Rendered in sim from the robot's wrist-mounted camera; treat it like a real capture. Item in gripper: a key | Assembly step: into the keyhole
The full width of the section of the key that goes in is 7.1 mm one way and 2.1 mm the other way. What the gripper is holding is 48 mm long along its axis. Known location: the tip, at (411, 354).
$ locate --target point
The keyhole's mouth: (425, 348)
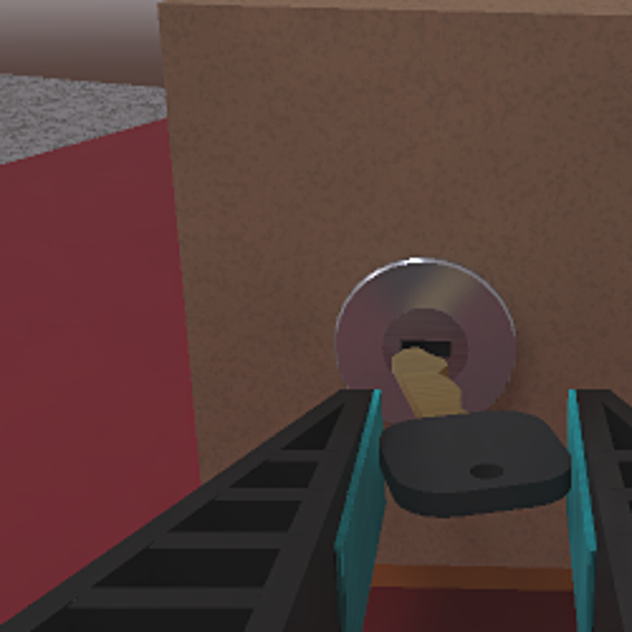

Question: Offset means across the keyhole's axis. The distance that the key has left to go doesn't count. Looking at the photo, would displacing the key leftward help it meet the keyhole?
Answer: No
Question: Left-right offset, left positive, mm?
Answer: 2 mm
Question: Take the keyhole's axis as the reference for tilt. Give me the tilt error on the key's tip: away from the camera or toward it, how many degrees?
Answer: Away from the camera, 3°
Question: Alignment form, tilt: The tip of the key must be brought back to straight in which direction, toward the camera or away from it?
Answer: The tip must be brought back 3° toward the camera.
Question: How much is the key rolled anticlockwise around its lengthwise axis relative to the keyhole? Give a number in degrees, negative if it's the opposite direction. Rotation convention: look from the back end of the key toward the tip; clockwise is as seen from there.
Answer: +1
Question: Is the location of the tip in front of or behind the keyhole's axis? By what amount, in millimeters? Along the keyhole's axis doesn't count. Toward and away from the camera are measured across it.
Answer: 1 mm in front
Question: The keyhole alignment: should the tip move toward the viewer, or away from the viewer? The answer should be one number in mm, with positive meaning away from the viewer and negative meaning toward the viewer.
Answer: +1
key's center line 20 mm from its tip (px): (442, 406)
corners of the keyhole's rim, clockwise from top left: (400, 339), (450, 341), (450, 357), (400, 356)
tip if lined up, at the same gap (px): (422, 365)
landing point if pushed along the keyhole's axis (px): (415, 338)
